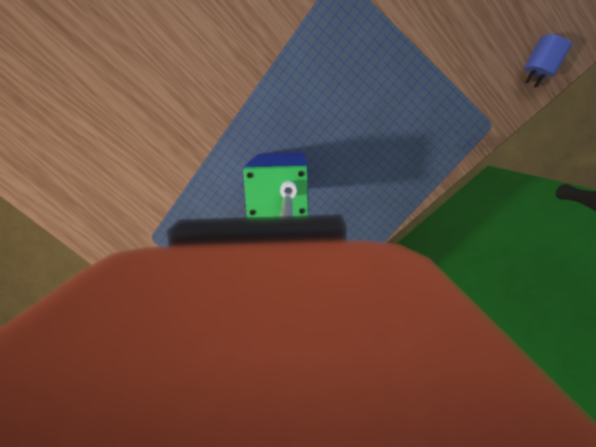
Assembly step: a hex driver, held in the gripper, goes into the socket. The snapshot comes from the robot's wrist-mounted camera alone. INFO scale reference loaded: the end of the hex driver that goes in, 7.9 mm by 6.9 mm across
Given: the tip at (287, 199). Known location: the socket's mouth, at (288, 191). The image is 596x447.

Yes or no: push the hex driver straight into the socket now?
Yes. It's lined up and straight, so push it straight in.
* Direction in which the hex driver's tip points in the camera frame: [-0.02, -0.30, 0.95]
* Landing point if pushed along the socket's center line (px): (288, 191)
